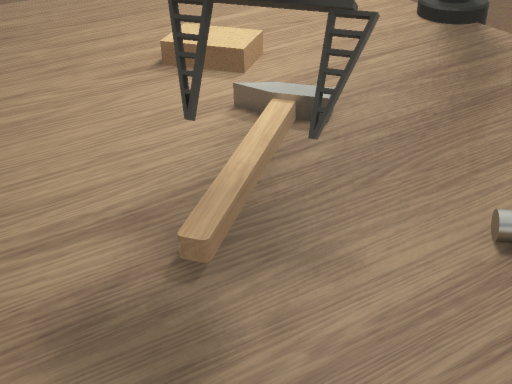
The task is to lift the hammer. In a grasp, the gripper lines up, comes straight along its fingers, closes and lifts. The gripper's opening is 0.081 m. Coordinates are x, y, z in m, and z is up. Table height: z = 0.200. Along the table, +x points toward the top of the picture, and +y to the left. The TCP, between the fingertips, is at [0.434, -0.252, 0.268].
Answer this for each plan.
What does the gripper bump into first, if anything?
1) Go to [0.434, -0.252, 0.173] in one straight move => The table
